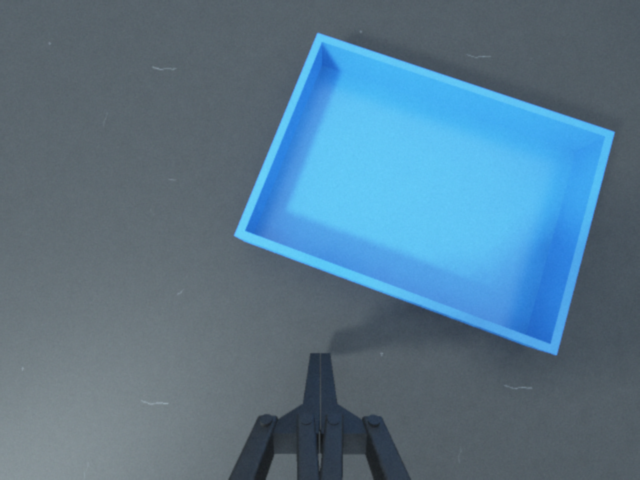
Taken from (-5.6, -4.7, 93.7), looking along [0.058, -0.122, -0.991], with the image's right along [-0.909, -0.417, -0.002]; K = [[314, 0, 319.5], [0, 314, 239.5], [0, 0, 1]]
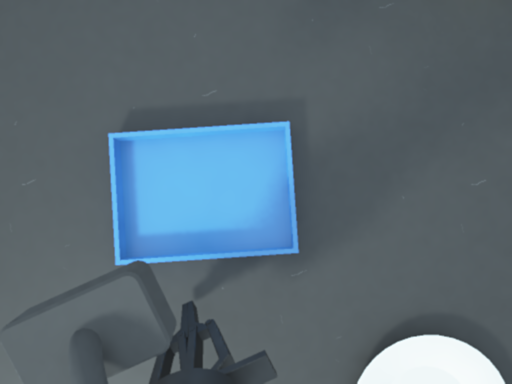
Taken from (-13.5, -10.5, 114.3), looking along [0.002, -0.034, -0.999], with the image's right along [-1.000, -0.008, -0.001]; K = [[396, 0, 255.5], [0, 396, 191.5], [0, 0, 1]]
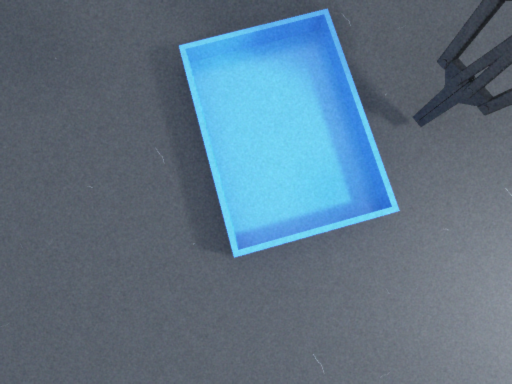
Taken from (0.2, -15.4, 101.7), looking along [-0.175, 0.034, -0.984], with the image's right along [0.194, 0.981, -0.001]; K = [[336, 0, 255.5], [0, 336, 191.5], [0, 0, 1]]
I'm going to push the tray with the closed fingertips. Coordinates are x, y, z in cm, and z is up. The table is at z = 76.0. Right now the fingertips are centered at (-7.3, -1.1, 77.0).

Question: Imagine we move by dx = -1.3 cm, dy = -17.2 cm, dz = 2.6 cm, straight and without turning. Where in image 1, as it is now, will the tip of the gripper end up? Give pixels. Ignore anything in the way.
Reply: (489, 55)

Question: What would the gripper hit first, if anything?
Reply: The tray
